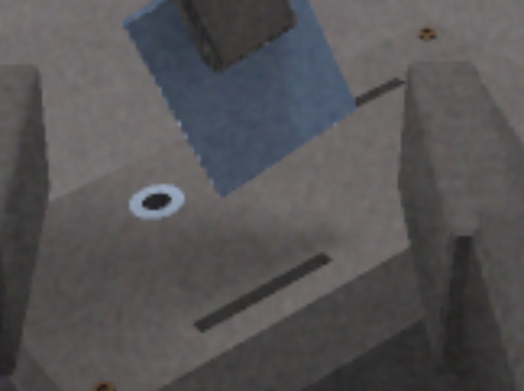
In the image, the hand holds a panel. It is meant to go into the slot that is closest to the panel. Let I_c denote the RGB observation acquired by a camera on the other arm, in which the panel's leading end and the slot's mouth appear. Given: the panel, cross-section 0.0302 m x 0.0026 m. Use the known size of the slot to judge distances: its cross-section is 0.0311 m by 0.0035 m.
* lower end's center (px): [287, 151]
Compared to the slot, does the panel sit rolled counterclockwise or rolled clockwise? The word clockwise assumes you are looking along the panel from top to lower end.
clockwise
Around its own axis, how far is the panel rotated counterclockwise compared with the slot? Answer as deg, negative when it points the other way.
-9
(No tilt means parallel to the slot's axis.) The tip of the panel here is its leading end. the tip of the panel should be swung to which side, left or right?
left
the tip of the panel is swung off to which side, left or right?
right
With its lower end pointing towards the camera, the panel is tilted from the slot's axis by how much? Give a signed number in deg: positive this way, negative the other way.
-3
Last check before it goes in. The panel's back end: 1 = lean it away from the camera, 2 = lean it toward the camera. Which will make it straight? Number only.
1
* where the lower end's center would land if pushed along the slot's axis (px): [302, 269]
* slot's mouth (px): [264, 291]
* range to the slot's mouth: 25.5 cm
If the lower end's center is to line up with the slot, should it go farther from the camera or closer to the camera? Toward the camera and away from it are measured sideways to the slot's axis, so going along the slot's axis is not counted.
closer
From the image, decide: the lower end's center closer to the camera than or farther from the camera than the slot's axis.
farther
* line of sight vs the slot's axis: 50°
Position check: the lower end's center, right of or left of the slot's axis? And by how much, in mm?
8.0 mm right
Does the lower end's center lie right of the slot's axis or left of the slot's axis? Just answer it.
right
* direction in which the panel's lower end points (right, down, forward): [0.39, 0.74, 0.55]
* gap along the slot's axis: 28.2 mm
